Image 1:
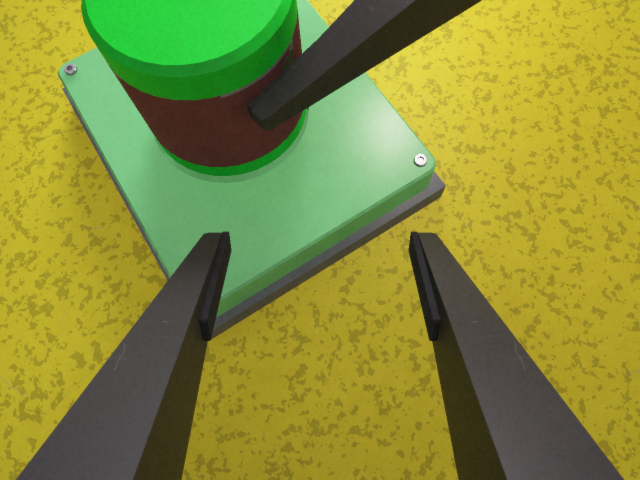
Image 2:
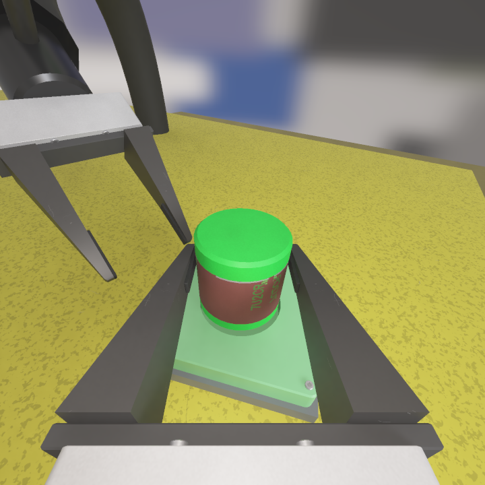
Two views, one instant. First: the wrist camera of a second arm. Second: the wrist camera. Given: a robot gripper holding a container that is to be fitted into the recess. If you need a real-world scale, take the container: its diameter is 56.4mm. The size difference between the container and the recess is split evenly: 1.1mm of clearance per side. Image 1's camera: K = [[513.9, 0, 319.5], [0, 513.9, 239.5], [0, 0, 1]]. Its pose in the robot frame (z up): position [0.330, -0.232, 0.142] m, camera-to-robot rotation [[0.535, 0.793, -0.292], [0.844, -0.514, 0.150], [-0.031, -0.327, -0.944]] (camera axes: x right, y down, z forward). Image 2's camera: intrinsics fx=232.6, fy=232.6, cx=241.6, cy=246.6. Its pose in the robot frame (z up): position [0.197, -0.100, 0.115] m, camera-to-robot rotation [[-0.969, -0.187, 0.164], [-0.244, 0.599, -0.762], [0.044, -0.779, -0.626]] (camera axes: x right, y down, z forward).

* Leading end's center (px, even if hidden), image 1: (230, 109)
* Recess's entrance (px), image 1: (230, 111)
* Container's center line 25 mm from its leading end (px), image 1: (214, 64)
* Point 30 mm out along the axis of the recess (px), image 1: (211, 57)
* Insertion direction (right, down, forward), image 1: [0.03, 0.33, 0.94]
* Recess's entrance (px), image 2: (240, 299)
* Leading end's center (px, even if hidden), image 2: (239, 296)
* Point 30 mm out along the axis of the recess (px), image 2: (242, 269)
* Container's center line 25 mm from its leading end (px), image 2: (241, 272)
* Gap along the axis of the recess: 0.0026 m
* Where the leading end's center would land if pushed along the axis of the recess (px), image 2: (239, 299)
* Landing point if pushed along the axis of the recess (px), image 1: (231, 113)
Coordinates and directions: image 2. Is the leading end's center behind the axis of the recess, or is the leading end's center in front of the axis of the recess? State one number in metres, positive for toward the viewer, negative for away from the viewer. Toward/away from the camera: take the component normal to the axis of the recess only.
-0.0001
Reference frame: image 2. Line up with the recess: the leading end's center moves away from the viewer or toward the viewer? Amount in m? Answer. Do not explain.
Toward, 0.0001 m
